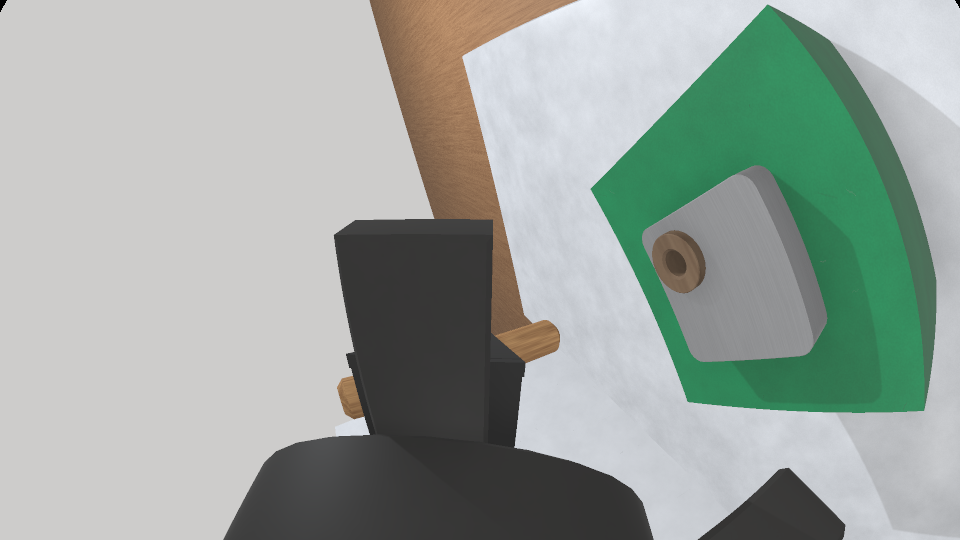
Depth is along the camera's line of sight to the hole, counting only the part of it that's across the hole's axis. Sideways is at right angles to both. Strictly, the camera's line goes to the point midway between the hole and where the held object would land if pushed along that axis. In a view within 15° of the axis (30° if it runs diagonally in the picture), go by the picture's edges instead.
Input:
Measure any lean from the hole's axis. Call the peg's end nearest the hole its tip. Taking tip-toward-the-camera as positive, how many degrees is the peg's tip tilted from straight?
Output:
-16 degrees
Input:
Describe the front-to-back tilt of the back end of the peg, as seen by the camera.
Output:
Leaning toward the camera
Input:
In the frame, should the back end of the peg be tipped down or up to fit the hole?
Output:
down
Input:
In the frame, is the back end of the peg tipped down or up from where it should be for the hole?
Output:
up
